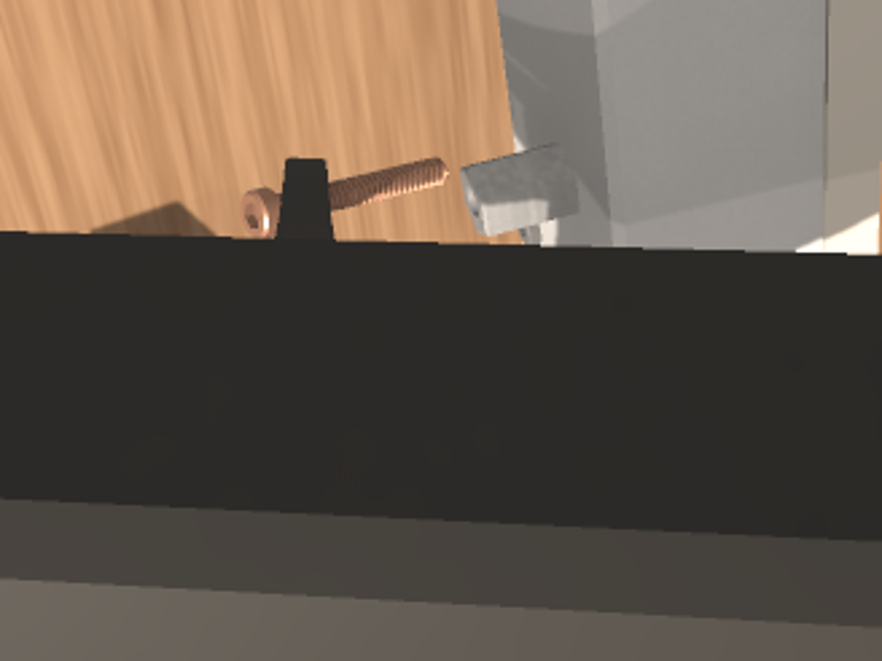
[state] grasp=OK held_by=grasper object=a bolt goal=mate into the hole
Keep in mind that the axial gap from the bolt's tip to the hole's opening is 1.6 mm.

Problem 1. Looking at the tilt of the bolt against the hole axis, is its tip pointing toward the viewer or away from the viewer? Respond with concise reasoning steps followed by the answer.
If it were straight, the bolt would be seen about 80° from end-on
It's seen about 50° from end-on
Its rear end leans 80 - 50 = 30° toward the viewer, so its tip points away from the viewer
Answer: Away
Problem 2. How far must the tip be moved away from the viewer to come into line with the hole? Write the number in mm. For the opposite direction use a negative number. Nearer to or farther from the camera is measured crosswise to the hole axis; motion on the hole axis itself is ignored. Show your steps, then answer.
Tip at [439, 170], hole at [472, 201]
Gap along the axis ≈ 1.6 mm
Pushed straight in, it lands at [450, 167]
Its miss has a component of 11.6 px away from the viewer
Scale that way ≈ 1.49 px/mm
Offset = 11.6 / 1.49 = 7.8 mm
Answer: -7.8
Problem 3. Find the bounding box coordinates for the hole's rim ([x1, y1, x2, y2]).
[466, 185, 478, 217]
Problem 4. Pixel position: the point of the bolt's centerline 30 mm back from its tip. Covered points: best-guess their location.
[254, 215]
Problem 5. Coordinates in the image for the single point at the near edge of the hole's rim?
[475, 201]
